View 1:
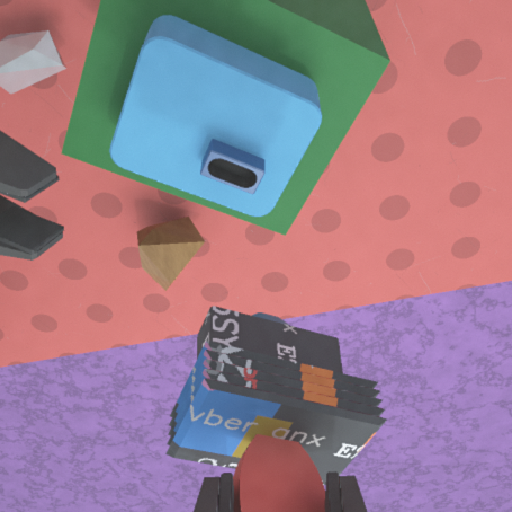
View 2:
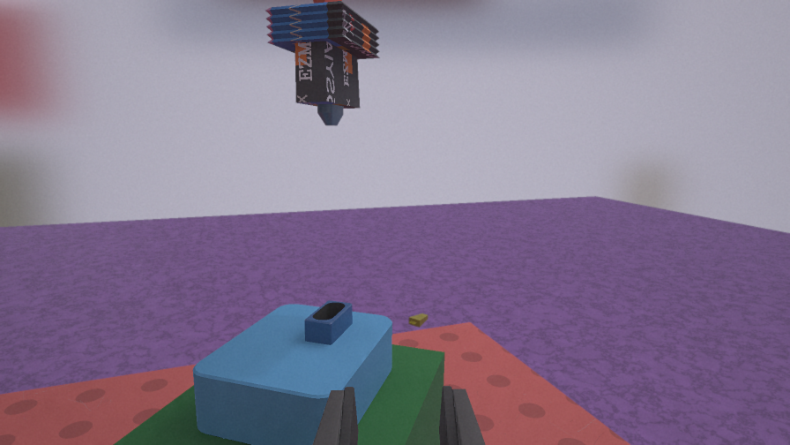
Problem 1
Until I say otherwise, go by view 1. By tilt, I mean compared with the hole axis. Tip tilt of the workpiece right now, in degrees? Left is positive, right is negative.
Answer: +2°

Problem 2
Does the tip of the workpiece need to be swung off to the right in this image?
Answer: Yes.

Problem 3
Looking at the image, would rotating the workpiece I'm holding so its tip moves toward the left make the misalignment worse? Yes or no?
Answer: Yes

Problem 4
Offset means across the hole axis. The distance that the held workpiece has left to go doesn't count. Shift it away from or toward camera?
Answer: Toward

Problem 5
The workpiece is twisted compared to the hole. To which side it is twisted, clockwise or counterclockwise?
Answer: Counterclockwise

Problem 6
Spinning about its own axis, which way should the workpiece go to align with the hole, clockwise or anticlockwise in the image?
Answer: It should go clockwise.

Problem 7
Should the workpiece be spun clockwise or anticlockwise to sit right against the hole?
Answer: clockwise

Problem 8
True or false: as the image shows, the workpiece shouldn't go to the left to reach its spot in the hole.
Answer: False

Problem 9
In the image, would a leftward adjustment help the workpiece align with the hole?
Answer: Yes
